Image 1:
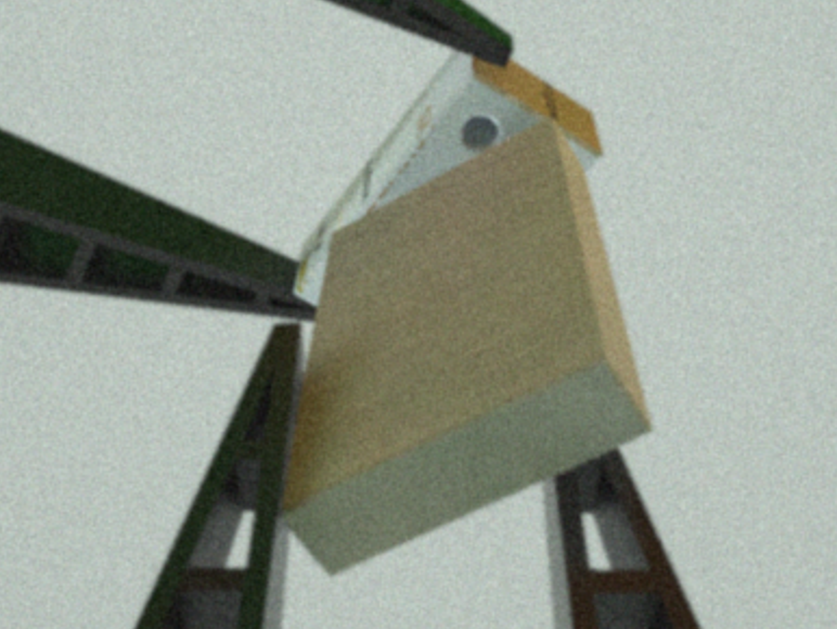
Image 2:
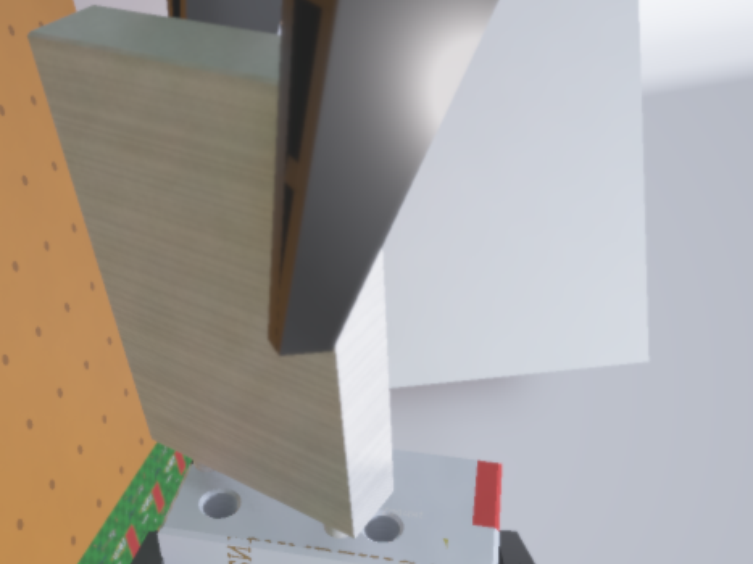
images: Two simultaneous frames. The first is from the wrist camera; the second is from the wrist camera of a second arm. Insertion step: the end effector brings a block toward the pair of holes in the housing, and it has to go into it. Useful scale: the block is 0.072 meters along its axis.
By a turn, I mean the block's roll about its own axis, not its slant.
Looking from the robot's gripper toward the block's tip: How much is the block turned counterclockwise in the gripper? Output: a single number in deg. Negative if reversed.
+31
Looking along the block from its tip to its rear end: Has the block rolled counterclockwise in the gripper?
no
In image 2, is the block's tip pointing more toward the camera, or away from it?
away
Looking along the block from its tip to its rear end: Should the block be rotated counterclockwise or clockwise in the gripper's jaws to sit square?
counterclockwise
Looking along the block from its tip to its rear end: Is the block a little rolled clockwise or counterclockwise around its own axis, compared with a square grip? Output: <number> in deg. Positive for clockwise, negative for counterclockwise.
+31
